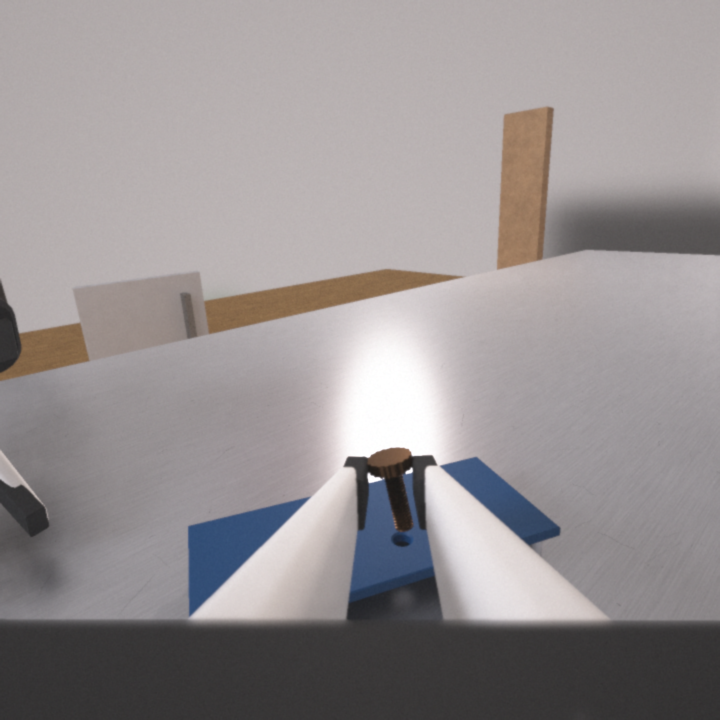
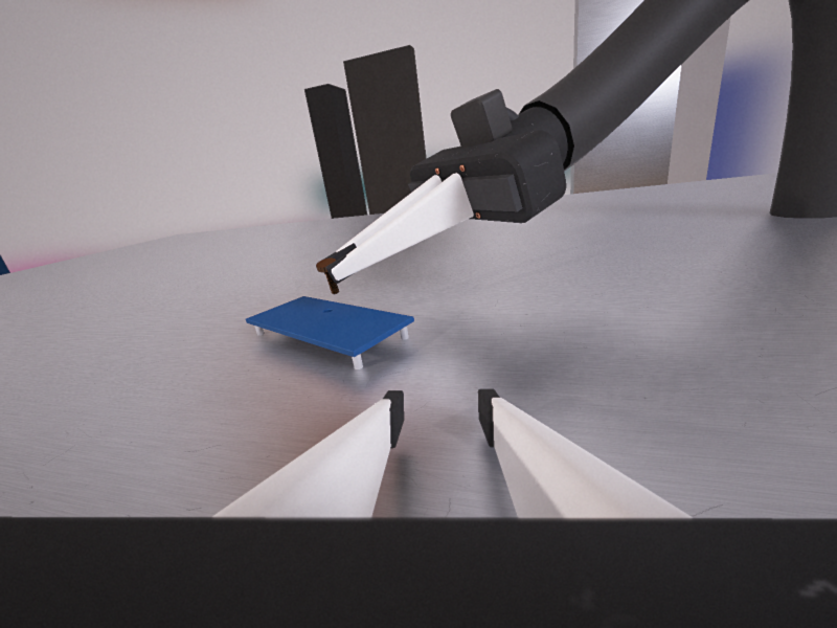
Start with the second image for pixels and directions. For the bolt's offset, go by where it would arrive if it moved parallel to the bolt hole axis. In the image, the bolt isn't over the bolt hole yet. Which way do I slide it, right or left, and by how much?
Left, 8.2 mm
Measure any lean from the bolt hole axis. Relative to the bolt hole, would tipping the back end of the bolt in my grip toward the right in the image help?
Yes
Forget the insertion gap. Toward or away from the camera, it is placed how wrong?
Too far away from the camera
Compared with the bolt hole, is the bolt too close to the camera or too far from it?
Too far
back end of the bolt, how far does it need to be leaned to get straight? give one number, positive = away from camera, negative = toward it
+12°
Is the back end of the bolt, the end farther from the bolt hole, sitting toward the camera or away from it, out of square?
Toward the camera
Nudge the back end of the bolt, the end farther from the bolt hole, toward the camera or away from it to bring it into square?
Away from it
